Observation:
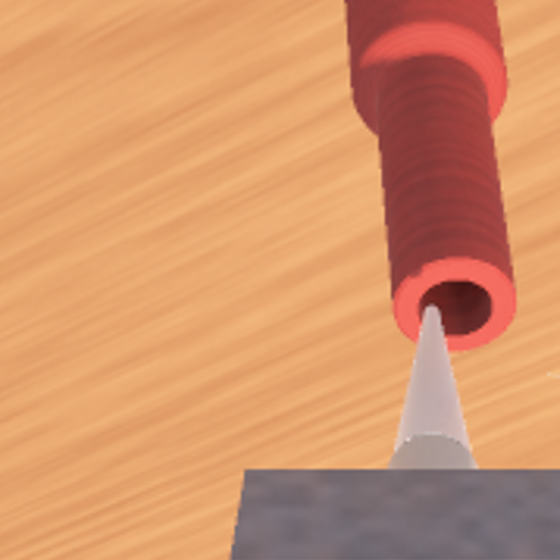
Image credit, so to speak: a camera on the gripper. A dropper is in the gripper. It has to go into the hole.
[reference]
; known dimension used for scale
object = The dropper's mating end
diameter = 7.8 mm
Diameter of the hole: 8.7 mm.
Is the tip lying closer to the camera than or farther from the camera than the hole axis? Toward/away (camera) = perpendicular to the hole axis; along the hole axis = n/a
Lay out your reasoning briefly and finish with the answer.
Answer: Tip at (431, 312), hole at (455, 308)
Gap along the axis ≈ 7.0 mm
Pushed straight in, it lands at (427, 269)
Its miss has a component of 41.6 px closer to the camera
Scale that way ≈ 6.77 px/mm
Offset = 41.6 / 6.77 = 6.1 mm
Final answer: Closer

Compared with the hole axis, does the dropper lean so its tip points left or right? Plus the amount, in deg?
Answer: Right, 2°

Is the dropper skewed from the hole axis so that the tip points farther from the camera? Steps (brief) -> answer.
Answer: Tip at (431, 312)
30 mm back along its center line: (432, 435)
If it were straight, that would be at (452, 517)
The difference has a component of 70.6 px closer to the camera
At about 7.03 px/mm, that's 70.6 / 7.03 = 10.0 mm
Its rear end leans asin(10.0 / 30) = 19° that way, so its tip points farther from the camera
Final answer: Yes

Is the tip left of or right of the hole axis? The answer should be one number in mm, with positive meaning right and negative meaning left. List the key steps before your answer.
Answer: Tip at (431, 312), hole at (455, 308)
Gap along the axis ≈ 7.0 mm
Pushed straight in, it lands at (427, 269)
Its miss has a component of 23.7 px left
Scale that way ≈ 8.91 px/mm
Offset = 23.7 / 8.91 = 2.7 mm
Final answer: -2.7
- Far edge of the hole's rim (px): (458, 336)
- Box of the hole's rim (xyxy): [417, 279, 493, 336]
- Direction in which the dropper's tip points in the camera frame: [-0.06, -0.53, 0.85]
